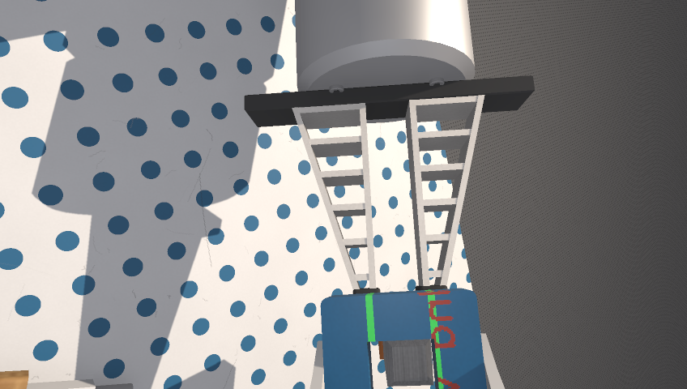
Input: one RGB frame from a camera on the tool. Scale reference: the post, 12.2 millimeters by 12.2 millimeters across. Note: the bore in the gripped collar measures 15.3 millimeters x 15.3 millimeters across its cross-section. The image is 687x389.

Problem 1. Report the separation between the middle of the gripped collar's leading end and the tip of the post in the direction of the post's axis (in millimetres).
5 mm
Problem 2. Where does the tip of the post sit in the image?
(409, 363)
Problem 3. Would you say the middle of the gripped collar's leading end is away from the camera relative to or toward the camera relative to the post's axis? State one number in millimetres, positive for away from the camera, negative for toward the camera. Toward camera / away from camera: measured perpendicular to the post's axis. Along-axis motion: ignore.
-2
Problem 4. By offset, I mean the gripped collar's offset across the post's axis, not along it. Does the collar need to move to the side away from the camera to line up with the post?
Yes
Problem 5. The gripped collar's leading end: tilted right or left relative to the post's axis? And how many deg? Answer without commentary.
Right, 2°
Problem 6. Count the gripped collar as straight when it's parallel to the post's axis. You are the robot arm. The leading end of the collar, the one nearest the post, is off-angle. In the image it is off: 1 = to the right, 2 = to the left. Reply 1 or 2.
1
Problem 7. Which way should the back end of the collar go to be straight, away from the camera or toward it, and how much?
Away from the camera, 4 degrees.
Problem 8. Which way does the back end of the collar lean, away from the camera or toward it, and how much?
Toward the camera, 4 degrees.
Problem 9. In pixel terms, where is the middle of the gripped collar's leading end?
(402, 364)
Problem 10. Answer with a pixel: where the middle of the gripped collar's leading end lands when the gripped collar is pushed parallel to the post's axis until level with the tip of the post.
(400, 360)
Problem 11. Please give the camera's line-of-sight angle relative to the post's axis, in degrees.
15°
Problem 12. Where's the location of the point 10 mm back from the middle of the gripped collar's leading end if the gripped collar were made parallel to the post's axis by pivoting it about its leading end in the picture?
(405, 377)
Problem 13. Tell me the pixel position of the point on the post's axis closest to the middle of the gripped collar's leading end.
(411, 368)
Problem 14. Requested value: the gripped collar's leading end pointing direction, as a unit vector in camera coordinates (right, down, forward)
[0.12, 0.17, 0.98]
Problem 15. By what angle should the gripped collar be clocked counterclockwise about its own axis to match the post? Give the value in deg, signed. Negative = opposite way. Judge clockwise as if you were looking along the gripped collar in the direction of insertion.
-1
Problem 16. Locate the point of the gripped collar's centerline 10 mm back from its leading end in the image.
(402, 374)
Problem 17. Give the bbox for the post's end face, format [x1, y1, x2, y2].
[392, 345, 427, 381]
